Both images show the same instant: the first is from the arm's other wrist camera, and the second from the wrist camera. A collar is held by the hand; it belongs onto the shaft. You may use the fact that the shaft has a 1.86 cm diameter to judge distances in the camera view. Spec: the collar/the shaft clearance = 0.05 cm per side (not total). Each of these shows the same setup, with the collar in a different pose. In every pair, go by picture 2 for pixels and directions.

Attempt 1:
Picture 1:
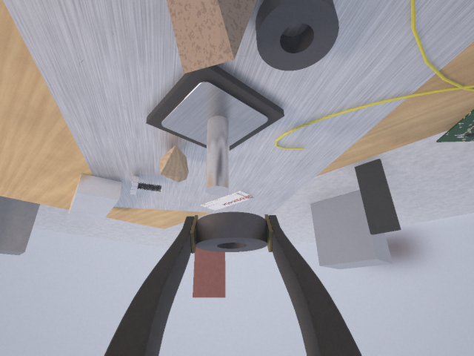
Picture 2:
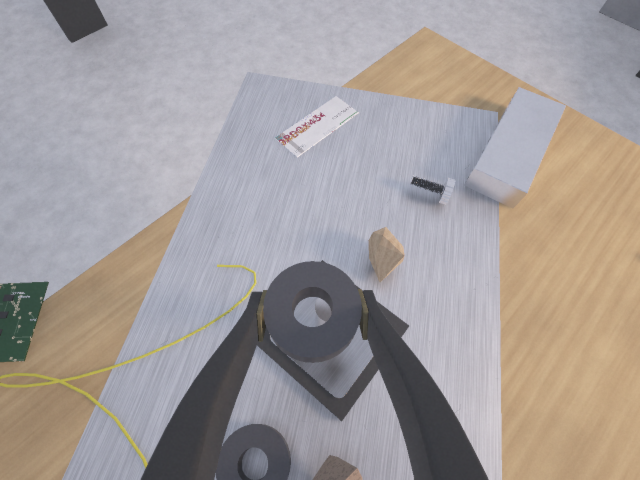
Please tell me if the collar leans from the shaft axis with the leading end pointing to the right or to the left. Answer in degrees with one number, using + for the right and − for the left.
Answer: 0
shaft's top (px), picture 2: (330, 306)

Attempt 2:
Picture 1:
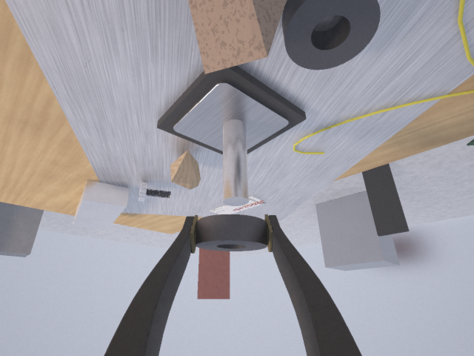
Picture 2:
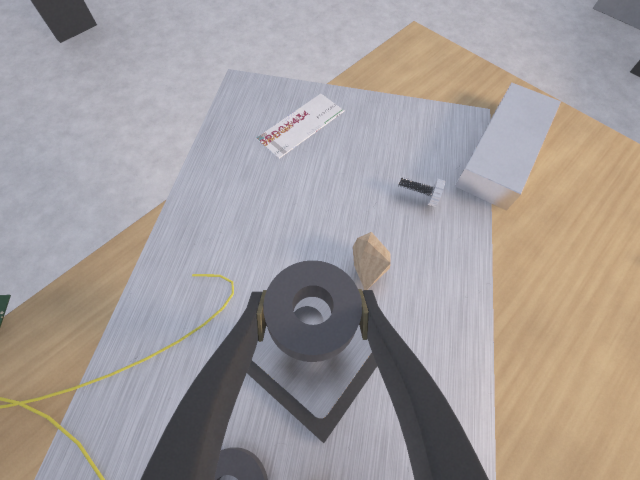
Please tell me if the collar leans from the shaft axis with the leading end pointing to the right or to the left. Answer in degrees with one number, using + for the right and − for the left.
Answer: -1
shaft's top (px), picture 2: (306, 322)
